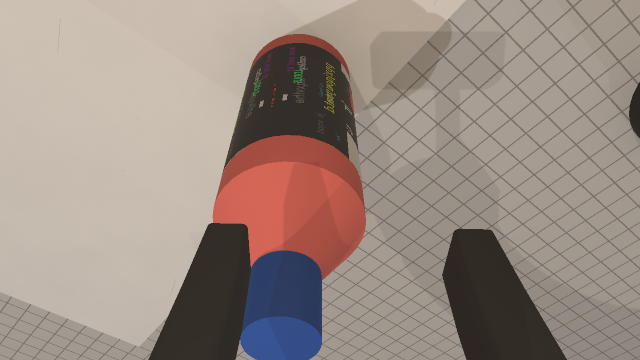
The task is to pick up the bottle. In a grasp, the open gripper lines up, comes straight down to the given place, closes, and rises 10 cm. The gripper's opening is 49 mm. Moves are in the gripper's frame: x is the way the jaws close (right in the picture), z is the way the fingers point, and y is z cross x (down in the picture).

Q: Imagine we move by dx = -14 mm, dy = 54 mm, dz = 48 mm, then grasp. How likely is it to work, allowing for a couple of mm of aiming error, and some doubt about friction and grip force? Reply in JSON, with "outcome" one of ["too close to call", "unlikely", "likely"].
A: {"outcome": "likely"}
